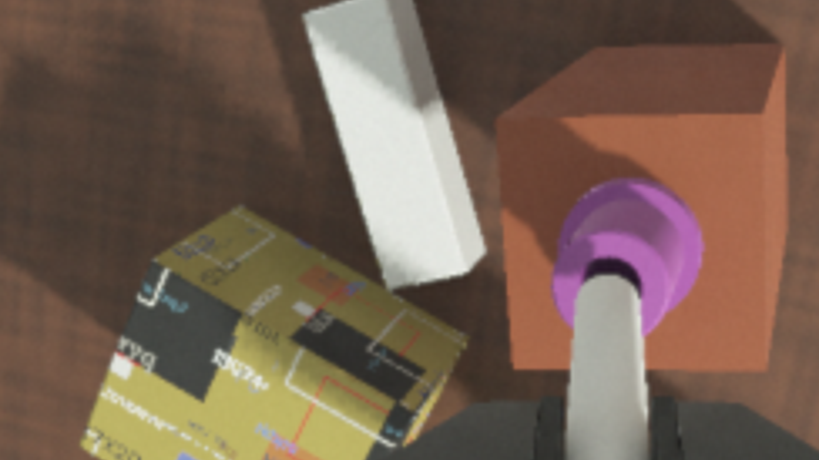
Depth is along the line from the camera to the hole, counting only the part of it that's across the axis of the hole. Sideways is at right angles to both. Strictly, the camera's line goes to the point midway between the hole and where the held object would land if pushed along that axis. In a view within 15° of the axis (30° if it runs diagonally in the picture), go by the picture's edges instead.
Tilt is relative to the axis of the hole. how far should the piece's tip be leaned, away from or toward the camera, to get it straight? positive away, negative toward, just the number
-4°
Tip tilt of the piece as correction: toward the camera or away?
As correction, the tip should be tilted 4° toward the camera.
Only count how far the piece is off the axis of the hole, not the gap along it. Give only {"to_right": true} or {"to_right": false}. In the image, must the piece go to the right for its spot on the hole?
{"to_right": false}
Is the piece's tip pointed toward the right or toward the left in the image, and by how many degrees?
Toward the left, 8°
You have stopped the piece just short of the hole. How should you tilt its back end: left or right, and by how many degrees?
Left, 8°
